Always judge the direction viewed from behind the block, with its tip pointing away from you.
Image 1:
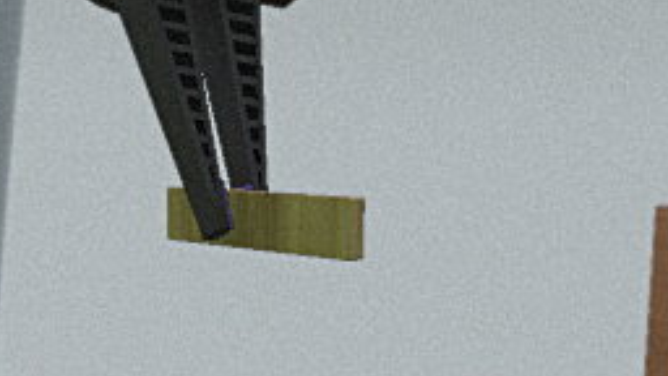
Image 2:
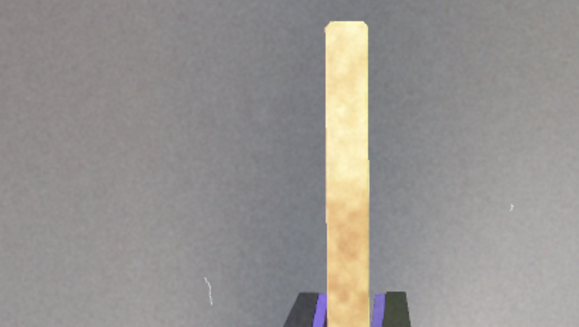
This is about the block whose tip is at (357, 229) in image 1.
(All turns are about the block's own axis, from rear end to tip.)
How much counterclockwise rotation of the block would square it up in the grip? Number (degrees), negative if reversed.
+7
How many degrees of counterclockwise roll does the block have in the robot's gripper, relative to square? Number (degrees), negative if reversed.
-7
